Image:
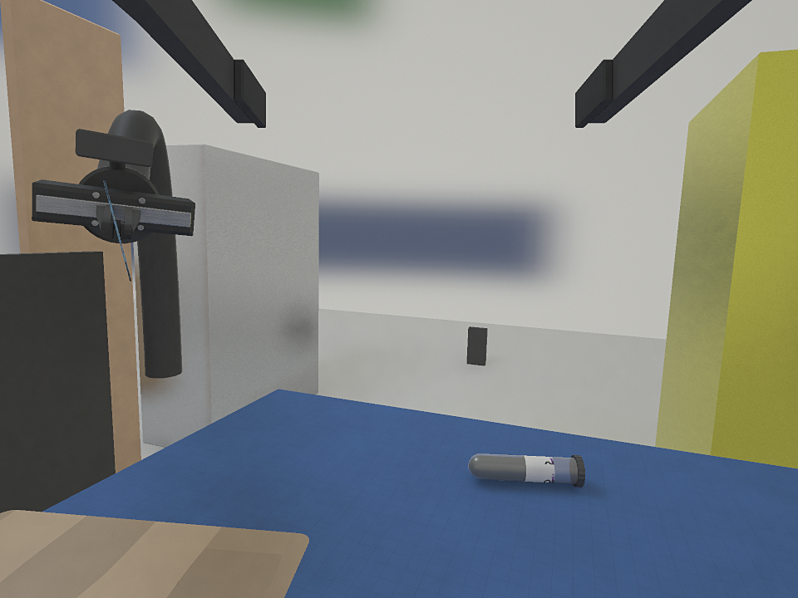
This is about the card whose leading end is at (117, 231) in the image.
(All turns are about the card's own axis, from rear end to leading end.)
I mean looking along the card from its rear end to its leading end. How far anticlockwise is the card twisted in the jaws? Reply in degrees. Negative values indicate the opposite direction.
-15
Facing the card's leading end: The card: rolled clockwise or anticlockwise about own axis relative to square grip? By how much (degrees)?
15° anticlockwise
